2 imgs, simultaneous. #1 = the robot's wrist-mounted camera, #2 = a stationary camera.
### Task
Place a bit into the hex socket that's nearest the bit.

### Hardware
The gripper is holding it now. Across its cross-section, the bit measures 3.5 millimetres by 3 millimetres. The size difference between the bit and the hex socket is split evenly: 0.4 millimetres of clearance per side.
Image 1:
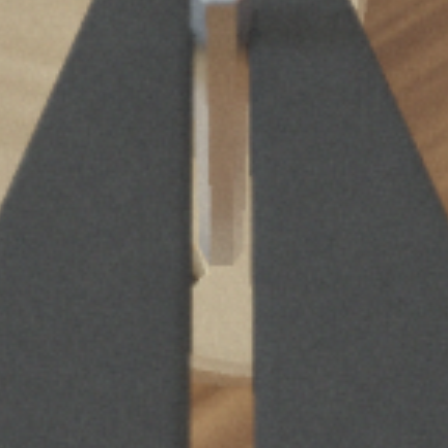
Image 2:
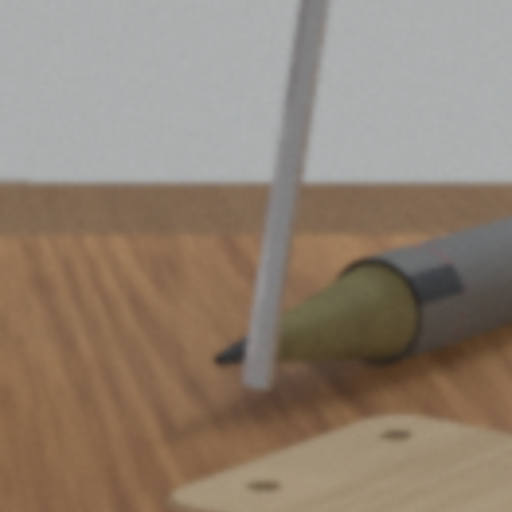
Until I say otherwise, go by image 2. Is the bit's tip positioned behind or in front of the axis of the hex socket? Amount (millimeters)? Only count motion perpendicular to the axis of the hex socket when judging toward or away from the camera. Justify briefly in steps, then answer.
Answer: Image 2: tip at (256, 387), hex socket at (263, 485)
Image 1: tip at (221, 248), hex socket at (180, 267)
Let g be the gap along the axis, d the offset away from image 2's camera, and s the offset to the right in image 2
s ≈ -1.1 mm
In image 2 it looks 11.4 mm out along the axis: 0.96 g + 0.29 d = 11.4
In image 1 it looks 3.3 mm out along the axis: 0.26 g - 0.91 d + 0.32 s = 3.3
Solving: g = 12.0 mm, d = -0.6 mm
Answer: In front, 0.6 mm
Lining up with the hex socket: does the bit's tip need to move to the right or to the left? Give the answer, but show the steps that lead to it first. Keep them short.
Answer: Tip at (256, 387), hex socket at (263, 485)
Gap along the axis ≈ 12.1 mm
Pushed straight in, it lands at (253, 486)
Its miss has a component of 9.8 px to the left
Scale that way ≈ 8.61 px/mm
Offset = 9.8 / 8.61 = 1.1 mm
Answer: Right
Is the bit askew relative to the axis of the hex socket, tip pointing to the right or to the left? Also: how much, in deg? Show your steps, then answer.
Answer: Tip at (256, 387)
30 mm back along its center line: (294, 136)
If it were straight, that would be at (262, 136)
The difference has a component of 31.9 px to the right
At about 8.76 px/mm, that's 31.9 / 8.76 = 3.6 mm
Its tail end leans asin(3.6 / 30) = 7° that way, so its tip points to the left
Answer: Left, 7 degrees
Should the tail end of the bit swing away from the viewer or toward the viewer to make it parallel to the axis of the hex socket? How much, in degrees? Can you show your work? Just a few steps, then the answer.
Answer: If it were straight, the bit would be seen about 75° from end-on
It's seen about 85° from end-on
Its tail end leans 85 - 75 = 10° away from the viewer, so its tip points toward the viewer
Answer: Toward, 10 degrees
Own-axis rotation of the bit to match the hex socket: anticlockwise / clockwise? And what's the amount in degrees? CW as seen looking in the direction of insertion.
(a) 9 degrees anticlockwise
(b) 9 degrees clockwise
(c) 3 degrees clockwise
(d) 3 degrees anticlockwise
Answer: b
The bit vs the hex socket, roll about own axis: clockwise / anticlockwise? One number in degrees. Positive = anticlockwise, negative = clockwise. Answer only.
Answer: 9
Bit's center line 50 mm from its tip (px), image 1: (221, 62)
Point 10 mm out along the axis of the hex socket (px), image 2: (265, 404)
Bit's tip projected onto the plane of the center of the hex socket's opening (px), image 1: (192, 276)
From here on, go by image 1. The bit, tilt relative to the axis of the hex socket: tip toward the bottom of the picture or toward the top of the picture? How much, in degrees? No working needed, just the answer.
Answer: Down, 2 degrees
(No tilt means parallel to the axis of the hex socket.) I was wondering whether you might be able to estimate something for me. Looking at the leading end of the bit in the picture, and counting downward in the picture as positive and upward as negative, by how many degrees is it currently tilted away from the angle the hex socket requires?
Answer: +2°
